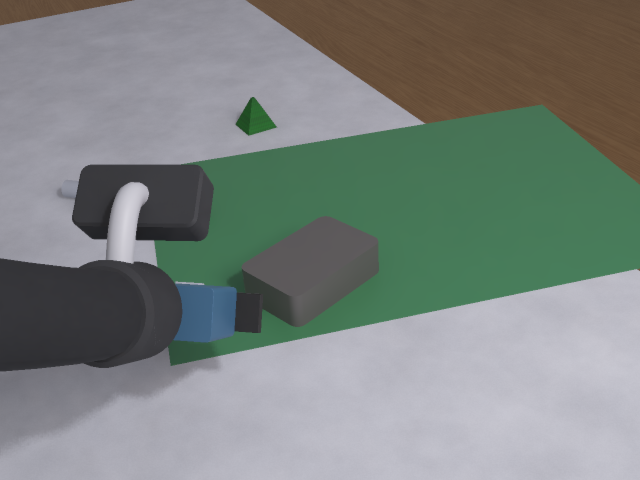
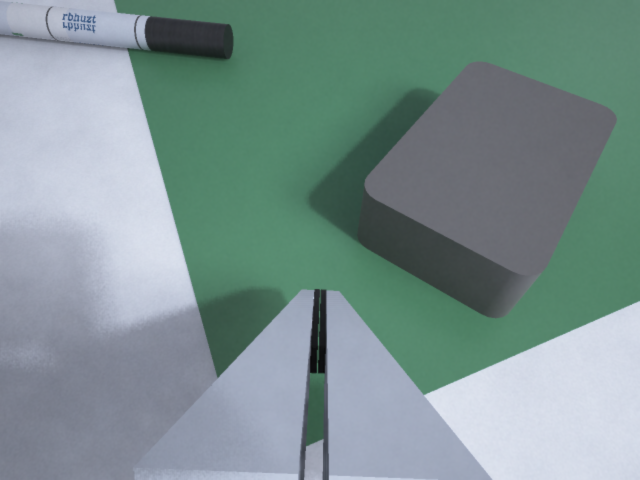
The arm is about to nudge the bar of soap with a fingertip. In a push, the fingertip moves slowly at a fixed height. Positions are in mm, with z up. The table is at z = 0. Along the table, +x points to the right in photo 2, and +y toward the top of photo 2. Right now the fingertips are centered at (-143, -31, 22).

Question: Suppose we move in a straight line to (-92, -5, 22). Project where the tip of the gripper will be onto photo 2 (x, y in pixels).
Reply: (483, 226)

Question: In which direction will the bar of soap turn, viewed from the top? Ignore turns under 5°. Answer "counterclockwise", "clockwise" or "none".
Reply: counterclockwise
